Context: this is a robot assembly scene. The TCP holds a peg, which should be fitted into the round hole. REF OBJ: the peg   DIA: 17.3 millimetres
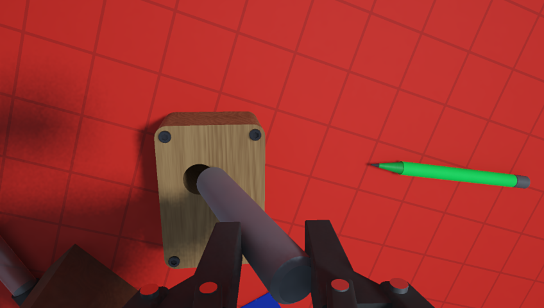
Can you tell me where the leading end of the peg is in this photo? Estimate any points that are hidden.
[211, 181]

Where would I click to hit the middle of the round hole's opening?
[199, 179]

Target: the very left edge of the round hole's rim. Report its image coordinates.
[182, 178]

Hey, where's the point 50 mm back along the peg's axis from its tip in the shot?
[245, 221]

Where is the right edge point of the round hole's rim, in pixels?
[216, 180]

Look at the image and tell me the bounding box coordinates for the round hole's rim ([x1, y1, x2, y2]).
[182, 164, 216, 194]

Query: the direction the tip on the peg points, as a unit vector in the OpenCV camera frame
[-0.43, -0.28, 0.86]

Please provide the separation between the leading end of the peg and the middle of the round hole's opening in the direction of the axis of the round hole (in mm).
3.0 mm

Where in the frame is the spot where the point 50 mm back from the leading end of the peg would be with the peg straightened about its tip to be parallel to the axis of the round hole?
[210, 225]

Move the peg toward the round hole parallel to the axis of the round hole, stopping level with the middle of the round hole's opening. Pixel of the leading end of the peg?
[211, 179]

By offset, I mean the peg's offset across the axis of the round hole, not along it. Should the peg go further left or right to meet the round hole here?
left

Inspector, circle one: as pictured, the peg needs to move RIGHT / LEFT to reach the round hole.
Left

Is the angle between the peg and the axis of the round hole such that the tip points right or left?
left

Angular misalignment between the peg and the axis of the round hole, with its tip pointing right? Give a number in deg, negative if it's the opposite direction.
-16.6

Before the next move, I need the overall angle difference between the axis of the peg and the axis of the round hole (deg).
16.7°
